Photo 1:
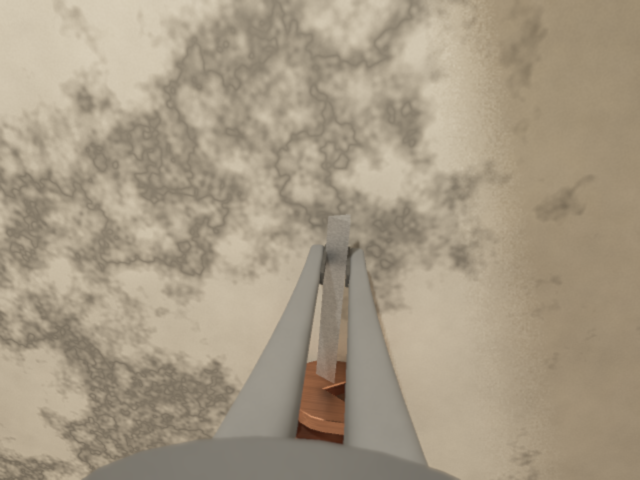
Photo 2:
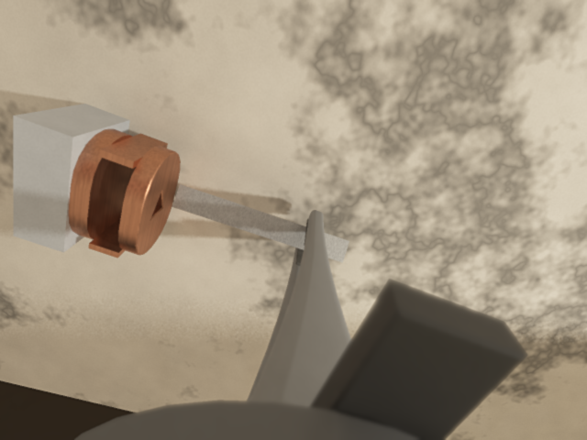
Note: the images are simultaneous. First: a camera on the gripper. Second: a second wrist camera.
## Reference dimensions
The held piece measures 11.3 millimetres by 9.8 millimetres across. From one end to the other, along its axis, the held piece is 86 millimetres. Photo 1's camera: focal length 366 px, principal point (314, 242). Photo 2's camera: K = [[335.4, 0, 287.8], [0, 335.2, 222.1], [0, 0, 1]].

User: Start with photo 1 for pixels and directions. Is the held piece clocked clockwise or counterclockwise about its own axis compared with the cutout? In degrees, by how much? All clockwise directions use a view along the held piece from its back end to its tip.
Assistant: counterclockwise, 1 degree
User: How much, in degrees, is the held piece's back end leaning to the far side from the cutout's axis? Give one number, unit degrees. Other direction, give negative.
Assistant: 3
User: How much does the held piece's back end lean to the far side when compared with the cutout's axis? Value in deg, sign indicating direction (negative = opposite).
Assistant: 3
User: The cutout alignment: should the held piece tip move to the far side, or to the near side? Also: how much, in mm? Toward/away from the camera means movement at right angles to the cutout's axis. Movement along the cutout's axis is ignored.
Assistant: near side, 3.0 mm
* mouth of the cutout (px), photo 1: (339, 390)
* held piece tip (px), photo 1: (328, 375)
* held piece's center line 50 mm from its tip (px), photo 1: (336, 290)
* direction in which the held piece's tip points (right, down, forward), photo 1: [-0.06, 0.93, 0.36]
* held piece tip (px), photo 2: (177, 196)
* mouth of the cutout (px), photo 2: (158, 205)
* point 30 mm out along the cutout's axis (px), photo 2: (219, 227)
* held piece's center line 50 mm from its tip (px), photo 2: (276, 229)
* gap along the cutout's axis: 6.3 mm
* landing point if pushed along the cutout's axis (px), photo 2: (164, 191)
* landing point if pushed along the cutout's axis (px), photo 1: (327, 384)
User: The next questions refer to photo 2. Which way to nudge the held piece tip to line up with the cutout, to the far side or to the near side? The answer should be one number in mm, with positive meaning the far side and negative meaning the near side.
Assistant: 0.3
